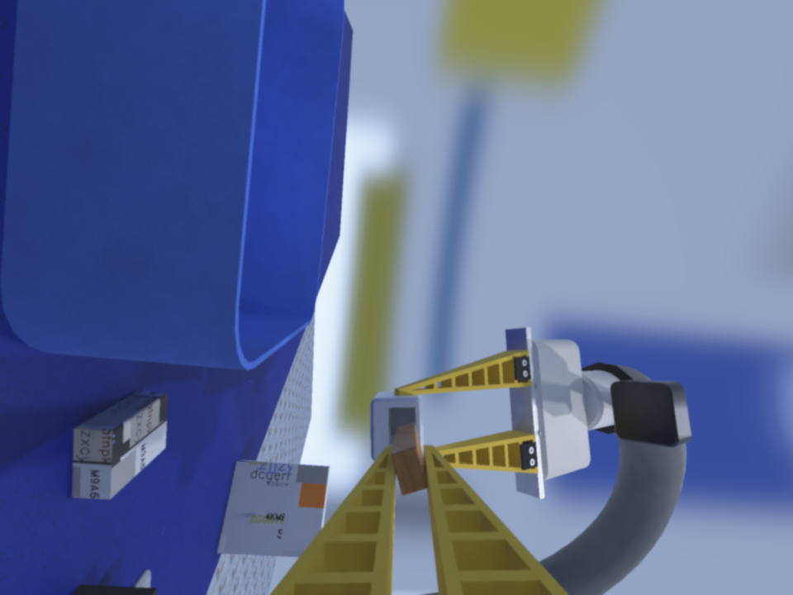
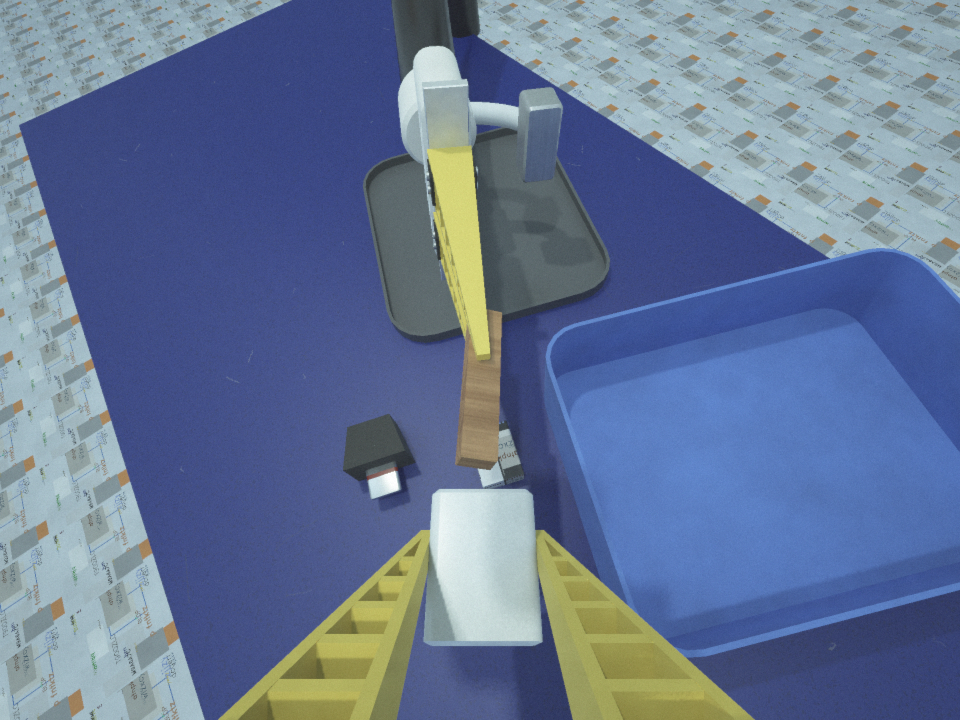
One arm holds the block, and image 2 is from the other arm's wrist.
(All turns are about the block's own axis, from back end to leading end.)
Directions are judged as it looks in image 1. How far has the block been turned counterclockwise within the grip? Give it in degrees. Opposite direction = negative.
15
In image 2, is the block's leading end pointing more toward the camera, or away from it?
Toward
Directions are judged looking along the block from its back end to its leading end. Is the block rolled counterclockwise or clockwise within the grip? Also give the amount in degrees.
15 deg counterclockwise
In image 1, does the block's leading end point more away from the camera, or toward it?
Away
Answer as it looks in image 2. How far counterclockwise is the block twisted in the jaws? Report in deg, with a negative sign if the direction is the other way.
-15
